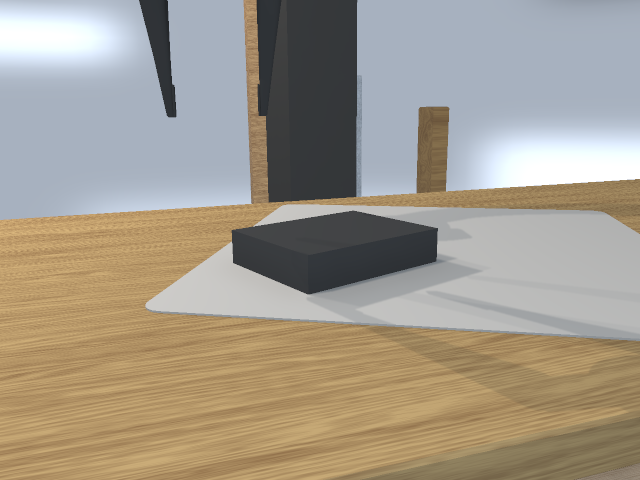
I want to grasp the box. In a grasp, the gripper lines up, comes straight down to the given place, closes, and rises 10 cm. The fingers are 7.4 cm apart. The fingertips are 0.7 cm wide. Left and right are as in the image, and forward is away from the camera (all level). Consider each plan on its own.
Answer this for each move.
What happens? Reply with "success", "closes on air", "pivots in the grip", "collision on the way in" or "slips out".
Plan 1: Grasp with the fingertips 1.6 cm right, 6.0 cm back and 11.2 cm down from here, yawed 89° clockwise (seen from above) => slips out
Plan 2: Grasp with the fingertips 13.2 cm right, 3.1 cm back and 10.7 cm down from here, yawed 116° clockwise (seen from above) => collision on the way in
